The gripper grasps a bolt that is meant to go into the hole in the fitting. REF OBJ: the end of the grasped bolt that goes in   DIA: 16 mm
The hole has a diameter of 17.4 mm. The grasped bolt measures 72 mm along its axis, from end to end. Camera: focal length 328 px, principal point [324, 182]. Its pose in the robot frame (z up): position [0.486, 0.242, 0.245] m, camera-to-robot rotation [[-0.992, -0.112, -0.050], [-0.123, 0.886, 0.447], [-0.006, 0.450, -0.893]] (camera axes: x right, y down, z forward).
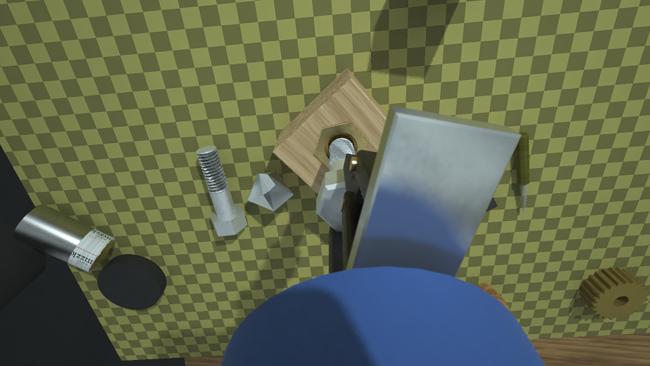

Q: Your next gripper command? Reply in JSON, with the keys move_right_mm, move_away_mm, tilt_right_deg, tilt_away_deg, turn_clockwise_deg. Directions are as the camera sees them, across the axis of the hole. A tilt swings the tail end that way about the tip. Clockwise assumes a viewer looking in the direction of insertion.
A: {"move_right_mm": -0.2, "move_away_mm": -0.1, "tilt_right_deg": 0, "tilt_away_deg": 0, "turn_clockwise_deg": 0}
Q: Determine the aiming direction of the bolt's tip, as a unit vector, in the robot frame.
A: [0.00, 0.00, -1.00]
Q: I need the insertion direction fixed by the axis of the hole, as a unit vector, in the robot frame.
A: [0.00, 0.00, -1.00]
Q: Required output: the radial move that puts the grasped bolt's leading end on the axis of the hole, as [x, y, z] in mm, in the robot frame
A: [0.2, 0.0, 0.0]
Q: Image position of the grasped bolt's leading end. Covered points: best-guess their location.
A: [341, 149]
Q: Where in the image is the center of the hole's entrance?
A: [341, 148]
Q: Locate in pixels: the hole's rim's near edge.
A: [339, 135]
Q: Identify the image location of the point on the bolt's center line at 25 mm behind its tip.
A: [343, 165]
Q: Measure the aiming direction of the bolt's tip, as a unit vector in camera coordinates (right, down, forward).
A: [0.01, -0.45, 0.89]
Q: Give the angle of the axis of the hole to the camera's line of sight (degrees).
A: 21
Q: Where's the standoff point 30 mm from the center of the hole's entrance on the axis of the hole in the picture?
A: [343, 167]
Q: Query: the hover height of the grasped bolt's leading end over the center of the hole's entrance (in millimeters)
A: 2
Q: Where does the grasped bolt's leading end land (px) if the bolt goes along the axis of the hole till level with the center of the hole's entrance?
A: [341, 148]
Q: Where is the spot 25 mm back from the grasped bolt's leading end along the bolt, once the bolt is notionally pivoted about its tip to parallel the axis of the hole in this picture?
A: [343, 165]
